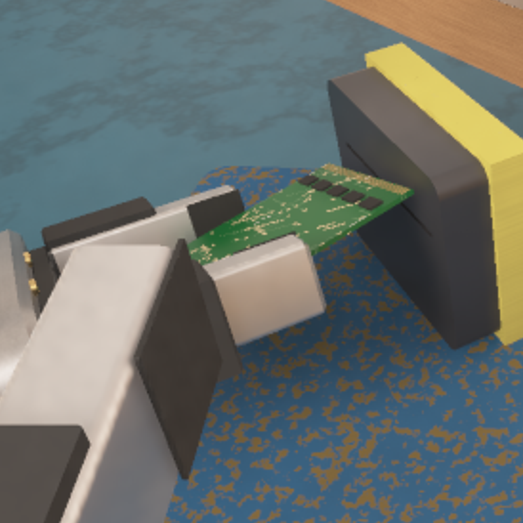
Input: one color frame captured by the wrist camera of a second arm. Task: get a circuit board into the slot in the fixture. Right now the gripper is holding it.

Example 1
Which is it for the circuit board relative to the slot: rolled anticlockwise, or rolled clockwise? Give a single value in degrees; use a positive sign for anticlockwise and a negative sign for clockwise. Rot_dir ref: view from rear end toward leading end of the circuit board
18
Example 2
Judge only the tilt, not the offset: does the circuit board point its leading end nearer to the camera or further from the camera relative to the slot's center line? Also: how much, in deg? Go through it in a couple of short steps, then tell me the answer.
If it were straight, the circuit board would be seen about 74° from end-on
It's seen about 73° from end-on
Its rear end leans 74 - 73 = 1° nearer to the camera, so its leading end points further from the camera
=> further, 1°
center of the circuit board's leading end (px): (368, 176)
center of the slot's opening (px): (386, 186)
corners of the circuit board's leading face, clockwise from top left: (330, 163), (411, 188), (412, 192), (332, 166)
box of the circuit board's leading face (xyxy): [330, 163, 412, 192]
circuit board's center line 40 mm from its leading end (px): (271, 234)
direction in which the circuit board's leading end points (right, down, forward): [0.77, -0.51, 0.39]
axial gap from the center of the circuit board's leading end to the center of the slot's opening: 4.3 mm
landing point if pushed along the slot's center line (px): (379, 172)
